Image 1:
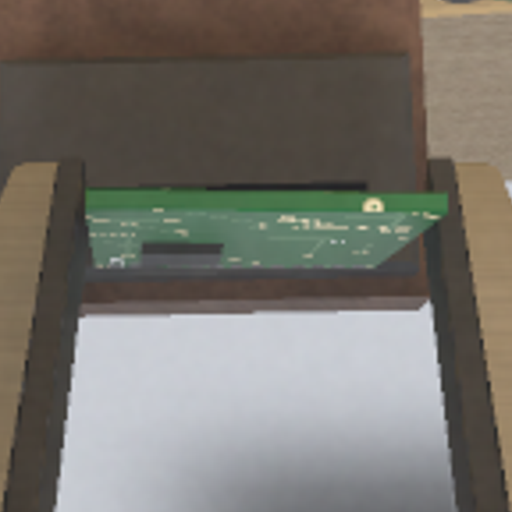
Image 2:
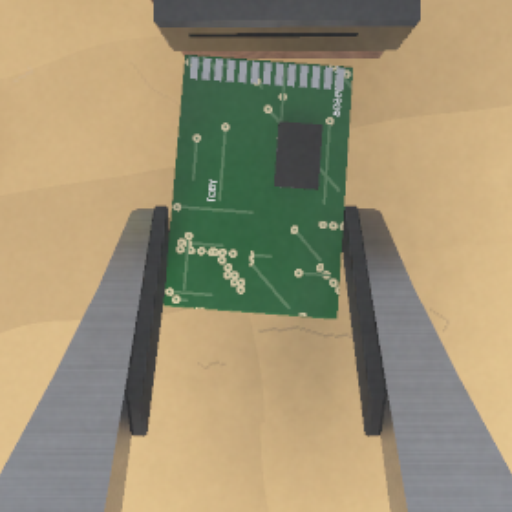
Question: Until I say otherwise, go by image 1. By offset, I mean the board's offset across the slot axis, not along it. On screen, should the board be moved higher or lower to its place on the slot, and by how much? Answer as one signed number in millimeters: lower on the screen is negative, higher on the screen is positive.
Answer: +6.9 mm

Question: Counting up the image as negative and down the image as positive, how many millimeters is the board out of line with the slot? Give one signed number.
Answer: +6.9 mm

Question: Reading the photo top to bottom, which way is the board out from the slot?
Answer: Toward the bottom

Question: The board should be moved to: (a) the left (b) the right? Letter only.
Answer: a

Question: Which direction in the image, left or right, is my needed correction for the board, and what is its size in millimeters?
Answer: Left, 0.8 mm

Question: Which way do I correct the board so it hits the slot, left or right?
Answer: left

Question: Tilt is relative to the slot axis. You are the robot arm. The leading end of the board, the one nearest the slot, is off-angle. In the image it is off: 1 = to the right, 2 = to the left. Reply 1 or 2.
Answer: 2

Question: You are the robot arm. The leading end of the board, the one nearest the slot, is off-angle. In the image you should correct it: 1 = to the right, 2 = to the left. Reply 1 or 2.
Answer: 1
